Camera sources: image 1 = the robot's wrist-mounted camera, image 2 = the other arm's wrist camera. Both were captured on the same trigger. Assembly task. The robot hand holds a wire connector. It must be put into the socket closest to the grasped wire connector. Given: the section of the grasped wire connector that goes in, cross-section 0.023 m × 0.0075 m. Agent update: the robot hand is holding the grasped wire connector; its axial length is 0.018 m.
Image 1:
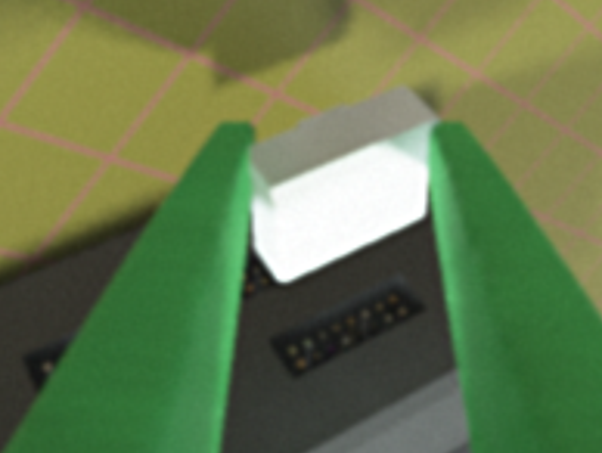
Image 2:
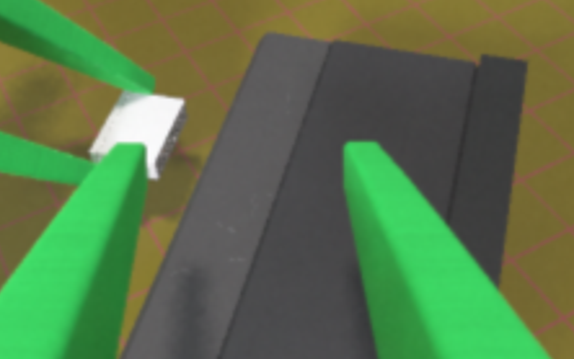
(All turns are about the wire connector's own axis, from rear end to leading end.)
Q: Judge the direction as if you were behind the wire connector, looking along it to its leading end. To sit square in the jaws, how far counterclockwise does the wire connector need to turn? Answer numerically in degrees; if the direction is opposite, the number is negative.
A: -32

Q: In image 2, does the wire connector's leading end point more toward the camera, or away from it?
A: Toward
